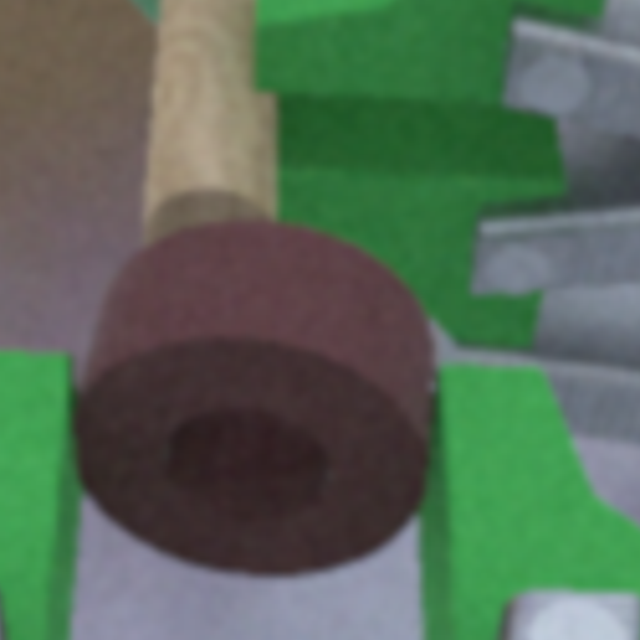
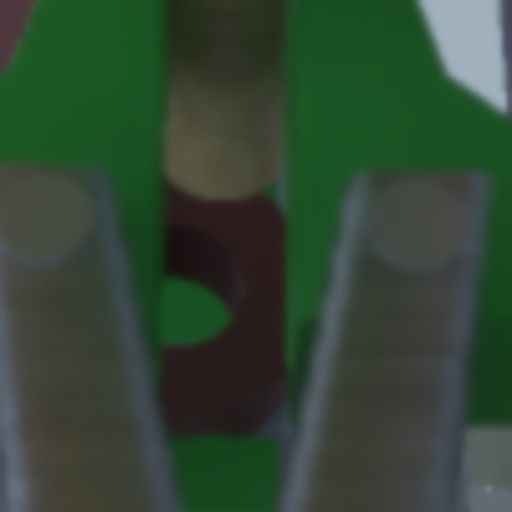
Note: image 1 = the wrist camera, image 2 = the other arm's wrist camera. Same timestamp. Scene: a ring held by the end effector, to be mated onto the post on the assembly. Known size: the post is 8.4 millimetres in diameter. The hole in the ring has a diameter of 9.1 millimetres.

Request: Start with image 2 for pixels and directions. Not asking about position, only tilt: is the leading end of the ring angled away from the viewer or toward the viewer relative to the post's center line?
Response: toward

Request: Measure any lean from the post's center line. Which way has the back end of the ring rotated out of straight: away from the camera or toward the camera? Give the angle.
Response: Away from the camera, 6°
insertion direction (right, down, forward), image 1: [0.03, -0.81, 0.58]

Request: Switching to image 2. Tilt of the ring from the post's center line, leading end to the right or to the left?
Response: right

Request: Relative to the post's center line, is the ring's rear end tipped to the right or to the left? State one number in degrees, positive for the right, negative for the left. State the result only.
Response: -2
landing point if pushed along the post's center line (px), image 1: [266, 204]

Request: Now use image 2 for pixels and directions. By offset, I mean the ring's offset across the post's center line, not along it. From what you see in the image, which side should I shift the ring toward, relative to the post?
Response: The right

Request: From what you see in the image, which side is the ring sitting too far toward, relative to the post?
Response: The left
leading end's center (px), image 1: [265, 345]
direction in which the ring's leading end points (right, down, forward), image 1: [0.14, -0.78, 0.61]
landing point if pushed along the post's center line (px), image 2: [176, 191]
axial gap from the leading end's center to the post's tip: 11.8 mm
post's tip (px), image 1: [209, 237]
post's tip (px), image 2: [222, 146]
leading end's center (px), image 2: [176, 284]

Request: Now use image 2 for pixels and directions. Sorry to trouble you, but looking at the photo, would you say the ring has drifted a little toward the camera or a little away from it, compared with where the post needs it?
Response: toward

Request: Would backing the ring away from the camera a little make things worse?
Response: No
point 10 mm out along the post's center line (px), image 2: [220, 229]
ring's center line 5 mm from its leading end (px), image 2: [174, 313]
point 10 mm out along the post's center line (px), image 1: [204, 355]

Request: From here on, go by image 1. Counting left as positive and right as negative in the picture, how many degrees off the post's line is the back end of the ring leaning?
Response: 6°

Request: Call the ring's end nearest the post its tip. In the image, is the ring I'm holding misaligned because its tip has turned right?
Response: Yes
